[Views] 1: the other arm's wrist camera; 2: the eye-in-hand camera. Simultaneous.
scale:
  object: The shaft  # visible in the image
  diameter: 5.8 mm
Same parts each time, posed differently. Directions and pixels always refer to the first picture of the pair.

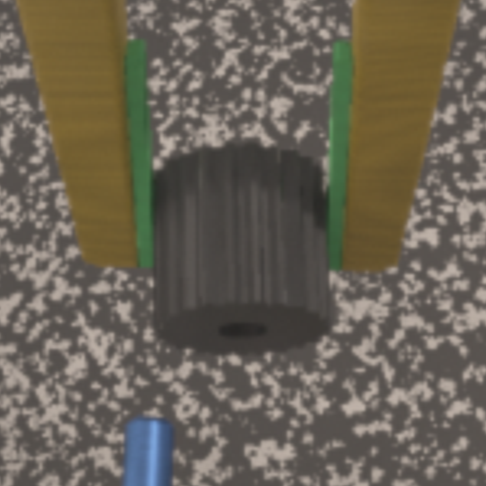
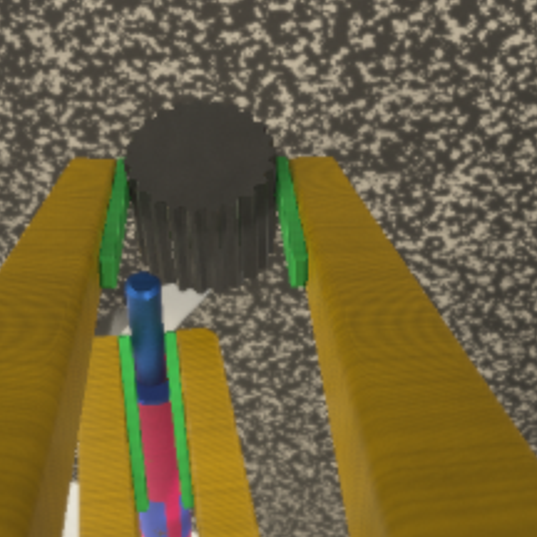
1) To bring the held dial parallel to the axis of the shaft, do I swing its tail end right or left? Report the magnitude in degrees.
right, 3°
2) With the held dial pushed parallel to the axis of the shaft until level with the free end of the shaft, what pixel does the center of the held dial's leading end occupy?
(239, 423)
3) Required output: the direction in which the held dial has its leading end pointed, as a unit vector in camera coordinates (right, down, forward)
[0.00, 0.93, -0.37]

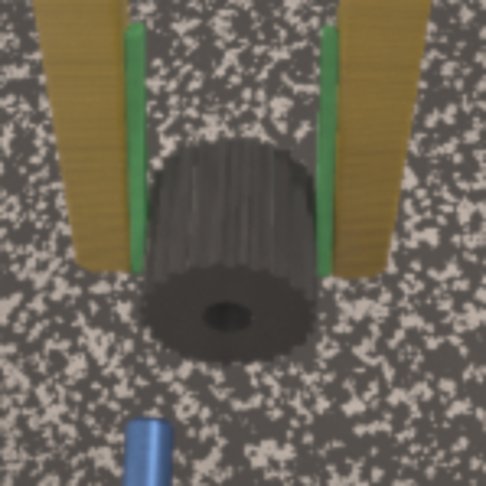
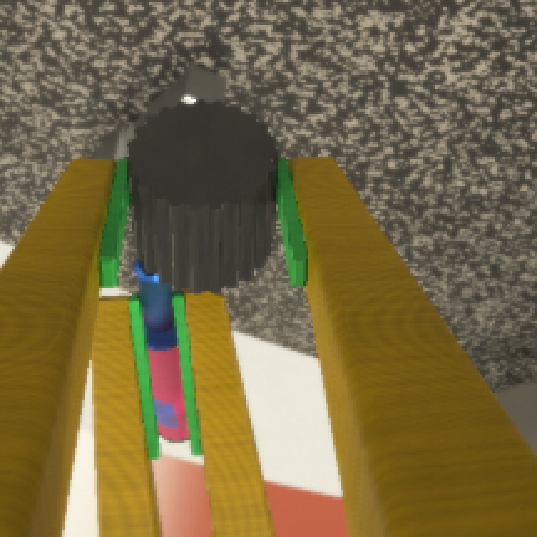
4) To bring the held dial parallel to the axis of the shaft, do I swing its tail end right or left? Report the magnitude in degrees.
left, 1°
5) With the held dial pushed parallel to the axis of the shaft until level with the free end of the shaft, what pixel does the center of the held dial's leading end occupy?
(224, 421)
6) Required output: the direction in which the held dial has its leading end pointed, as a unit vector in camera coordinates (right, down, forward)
[-0.08, 0.78, -0.62]

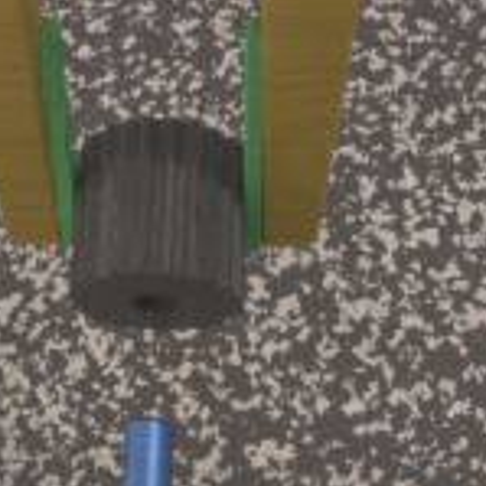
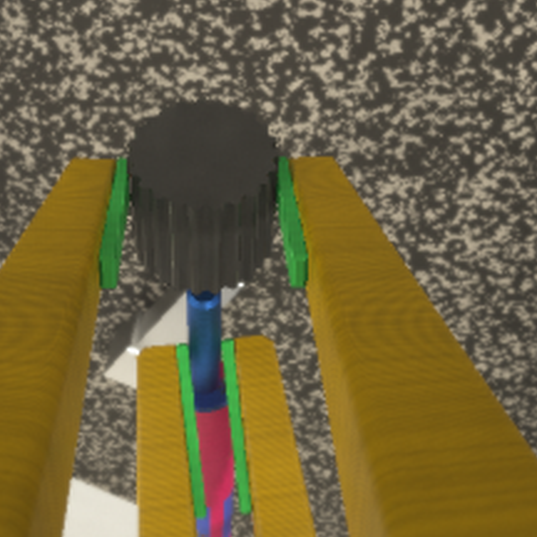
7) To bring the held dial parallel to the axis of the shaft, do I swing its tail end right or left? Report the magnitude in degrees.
0°
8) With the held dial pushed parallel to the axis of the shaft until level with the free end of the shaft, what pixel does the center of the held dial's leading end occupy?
(150, 420)
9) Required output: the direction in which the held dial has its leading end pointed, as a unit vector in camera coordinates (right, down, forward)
[-0.05, 0.92, -0.38]

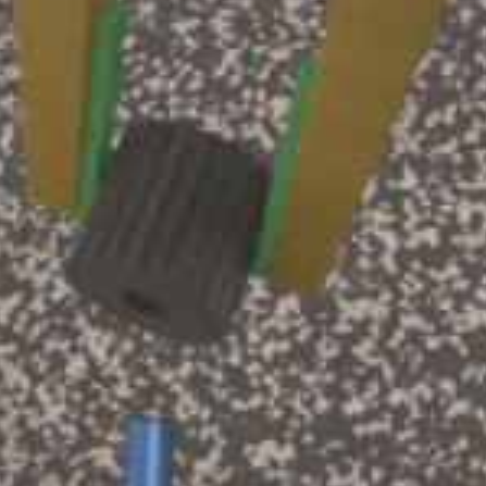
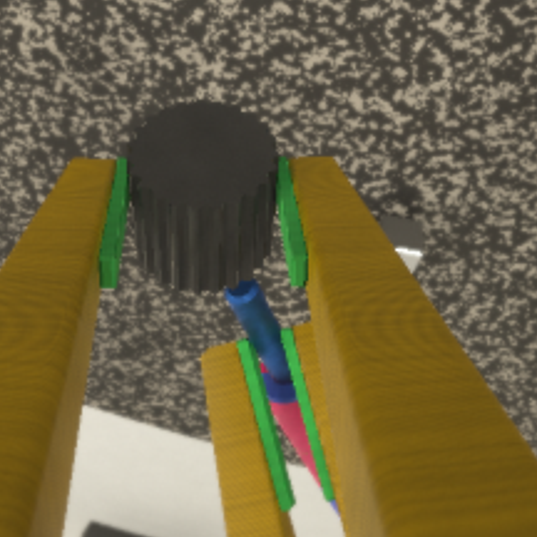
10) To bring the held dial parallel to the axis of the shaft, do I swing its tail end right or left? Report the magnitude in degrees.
left, 18°
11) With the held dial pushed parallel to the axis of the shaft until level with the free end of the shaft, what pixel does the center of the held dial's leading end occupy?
(137, 419)
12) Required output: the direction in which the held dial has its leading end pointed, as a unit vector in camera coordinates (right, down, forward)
[-0.36, 0.87, -0.34]

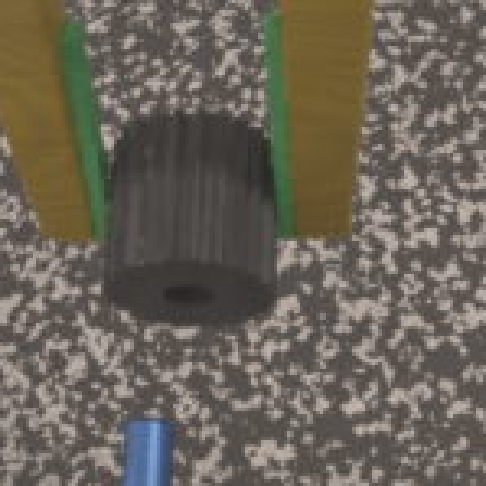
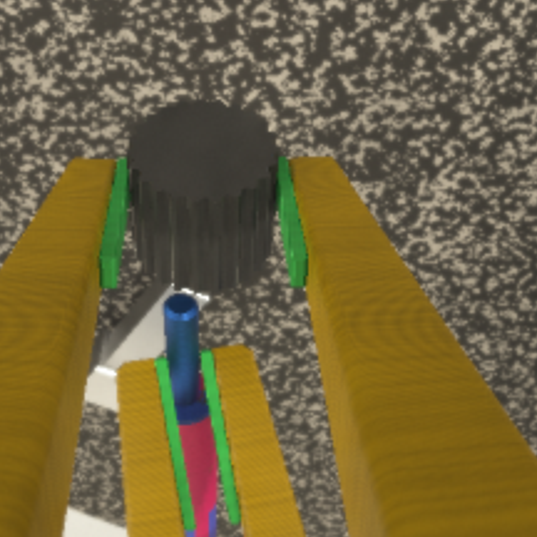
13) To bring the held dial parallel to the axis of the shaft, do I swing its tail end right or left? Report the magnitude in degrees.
left, 1°
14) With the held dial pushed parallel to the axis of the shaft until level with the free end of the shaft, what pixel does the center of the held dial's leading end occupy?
(183, 422)
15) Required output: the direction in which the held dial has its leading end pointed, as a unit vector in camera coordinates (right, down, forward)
[-0.06, 0.90, -0.42]
